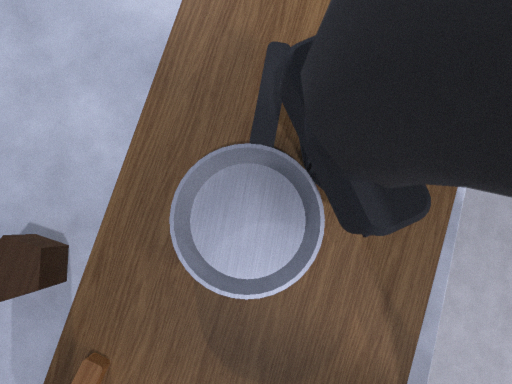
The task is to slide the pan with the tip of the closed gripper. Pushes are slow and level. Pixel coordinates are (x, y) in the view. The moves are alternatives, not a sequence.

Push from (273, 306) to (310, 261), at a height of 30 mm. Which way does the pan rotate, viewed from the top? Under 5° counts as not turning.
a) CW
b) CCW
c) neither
b

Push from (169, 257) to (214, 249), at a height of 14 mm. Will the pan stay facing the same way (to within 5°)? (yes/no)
no

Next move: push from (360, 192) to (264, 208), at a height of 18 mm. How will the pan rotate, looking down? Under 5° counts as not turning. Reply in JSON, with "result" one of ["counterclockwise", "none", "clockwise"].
{"result": "none"}

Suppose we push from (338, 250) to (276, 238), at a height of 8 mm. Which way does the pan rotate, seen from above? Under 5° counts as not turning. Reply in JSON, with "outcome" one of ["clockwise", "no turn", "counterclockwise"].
{"outcome": "clockwise"}

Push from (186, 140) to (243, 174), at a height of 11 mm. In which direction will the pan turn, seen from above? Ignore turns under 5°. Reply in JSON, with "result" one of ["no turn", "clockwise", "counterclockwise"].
{"result": "clockwise"}

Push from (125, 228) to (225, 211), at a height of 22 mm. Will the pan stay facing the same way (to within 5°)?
Yes.

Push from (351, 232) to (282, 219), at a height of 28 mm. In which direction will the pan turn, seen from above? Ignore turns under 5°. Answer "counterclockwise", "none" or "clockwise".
none

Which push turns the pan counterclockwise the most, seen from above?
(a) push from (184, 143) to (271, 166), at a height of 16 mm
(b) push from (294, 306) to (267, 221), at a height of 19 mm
(b)

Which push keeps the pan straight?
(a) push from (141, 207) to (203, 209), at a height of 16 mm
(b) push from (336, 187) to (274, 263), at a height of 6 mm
(a)
